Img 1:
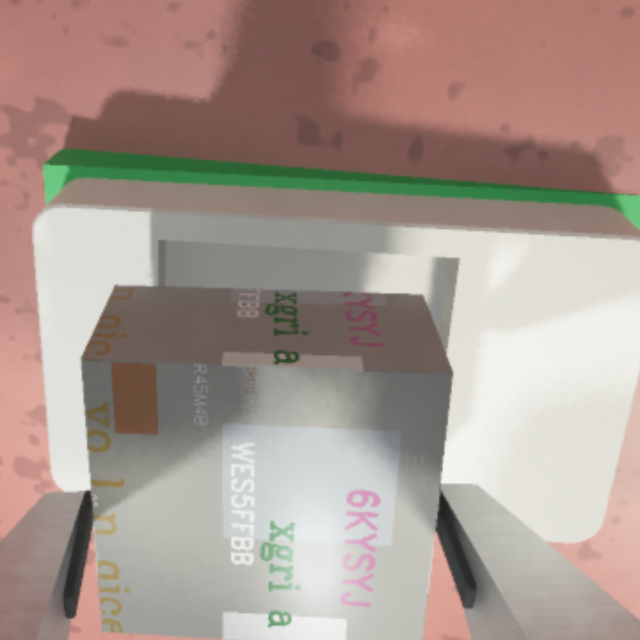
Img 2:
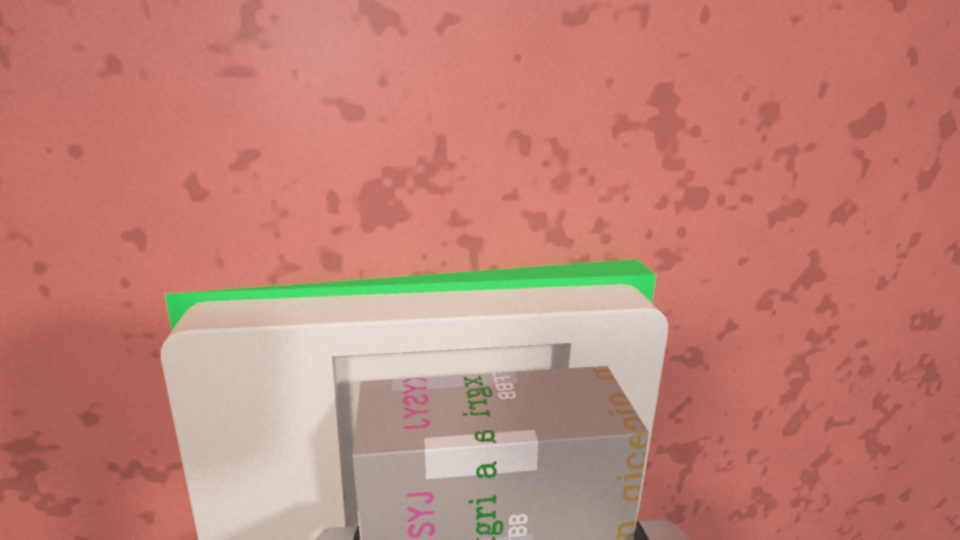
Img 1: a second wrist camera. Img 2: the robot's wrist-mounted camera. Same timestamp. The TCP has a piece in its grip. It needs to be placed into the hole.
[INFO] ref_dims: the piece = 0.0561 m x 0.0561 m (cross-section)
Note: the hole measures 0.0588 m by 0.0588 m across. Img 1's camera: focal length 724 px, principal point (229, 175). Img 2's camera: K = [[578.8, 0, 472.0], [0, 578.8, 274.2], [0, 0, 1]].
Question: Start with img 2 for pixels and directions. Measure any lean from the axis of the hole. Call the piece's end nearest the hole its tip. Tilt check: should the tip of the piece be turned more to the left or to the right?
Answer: left
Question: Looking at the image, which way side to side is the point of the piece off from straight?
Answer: Right
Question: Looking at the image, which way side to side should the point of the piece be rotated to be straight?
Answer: Left
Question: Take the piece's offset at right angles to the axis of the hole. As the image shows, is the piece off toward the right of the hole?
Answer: Yes
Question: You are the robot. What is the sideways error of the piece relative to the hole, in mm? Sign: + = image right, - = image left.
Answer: +7 mm
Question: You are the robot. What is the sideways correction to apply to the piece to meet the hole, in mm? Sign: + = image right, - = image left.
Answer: -7 mm
